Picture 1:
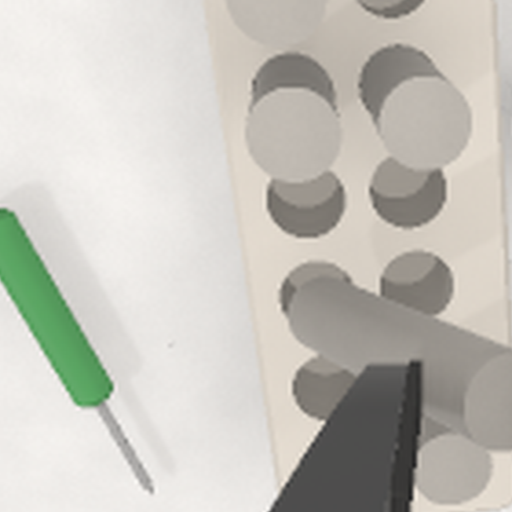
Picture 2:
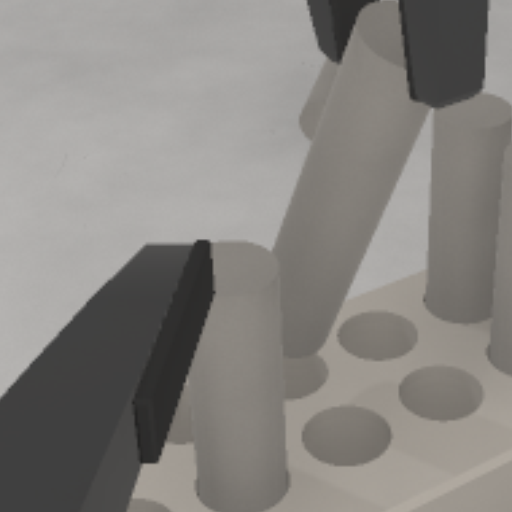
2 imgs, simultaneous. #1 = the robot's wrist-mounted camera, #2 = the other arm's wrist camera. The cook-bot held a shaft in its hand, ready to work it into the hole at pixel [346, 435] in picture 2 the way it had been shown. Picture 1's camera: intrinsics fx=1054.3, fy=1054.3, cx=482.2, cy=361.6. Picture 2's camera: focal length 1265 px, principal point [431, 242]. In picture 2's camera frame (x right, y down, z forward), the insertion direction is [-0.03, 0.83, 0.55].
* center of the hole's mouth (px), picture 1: [416, 286]
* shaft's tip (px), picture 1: [323, 313]
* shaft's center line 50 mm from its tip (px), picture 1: [421, 360]
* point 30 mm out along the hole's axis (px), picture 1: [431, 328]
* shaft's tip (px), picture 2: [288, 324]
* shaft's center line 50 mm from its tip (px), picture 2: [353, 165]
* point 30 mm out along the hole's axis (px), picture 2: [346, 318]
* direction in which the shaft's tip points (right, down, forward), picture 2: [-0.32, 0.64, 0.70]
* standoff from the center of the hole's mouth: 13.6 mm
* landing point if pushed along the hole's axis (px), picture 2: [290, 374]
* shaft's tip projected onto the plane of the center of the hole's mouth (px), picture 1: [321, 294]

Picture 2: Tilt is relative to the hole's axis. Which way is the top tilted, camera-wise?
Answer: Toward the camera.

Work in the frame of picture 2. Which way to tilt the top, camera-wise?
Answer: Away from the camera.

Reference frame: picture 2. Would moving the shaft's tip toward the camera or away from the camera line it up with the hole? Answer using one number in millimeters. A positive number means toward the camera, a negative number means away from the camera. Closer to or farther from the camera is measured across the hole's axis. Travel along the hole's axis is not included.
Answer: 20.4

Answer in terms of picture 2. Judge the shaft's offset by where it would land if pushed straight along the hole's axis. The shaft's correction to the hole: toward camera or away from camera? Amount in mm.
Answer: Toward camera, 20.4 mm.

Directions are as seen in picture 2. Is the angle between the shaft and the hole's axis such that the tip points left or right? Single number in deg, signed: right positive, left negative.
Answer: -15.4

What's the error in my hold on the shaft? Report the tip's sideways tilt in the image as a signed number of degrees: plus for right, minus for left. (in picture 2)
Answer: -15.4°
